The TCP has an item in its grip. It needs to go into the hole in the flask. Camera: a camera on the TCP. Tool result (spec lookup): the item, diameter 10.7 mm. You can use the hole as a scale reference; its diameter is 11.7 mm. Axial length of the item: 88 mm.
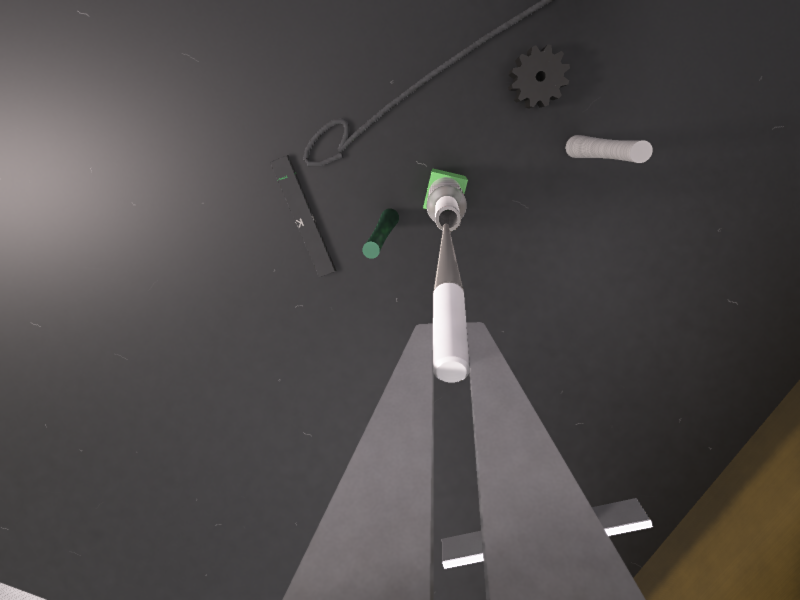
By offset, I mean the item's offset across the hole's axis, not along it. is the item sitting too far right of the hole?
no

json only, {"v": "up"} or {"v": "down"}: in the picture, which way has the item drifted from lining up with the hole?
{"v": "up"}

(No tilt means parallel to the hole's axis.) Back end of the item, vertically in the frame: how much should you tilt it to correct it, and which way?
18°, up

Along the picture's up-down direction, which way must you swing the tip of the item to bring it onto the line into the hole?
Downward

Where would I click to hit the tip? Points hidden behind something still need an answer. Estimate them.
(446, 225)

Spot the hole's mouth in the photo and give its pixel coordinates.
(448, 219)

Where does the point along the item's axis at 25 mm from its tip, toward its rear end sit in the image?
(447, 255)

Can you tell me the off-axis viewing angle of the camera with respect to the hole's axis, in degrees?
10

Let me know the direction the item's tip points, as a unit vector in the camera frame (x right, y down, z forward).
[0.07, -0.61, 0.79]

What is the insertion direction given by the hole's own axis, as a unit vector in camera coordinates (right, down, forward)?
[0.08, -0.33, 0.94]

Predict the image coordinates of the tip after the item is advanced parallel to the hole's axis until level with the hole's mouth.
(443, 199)
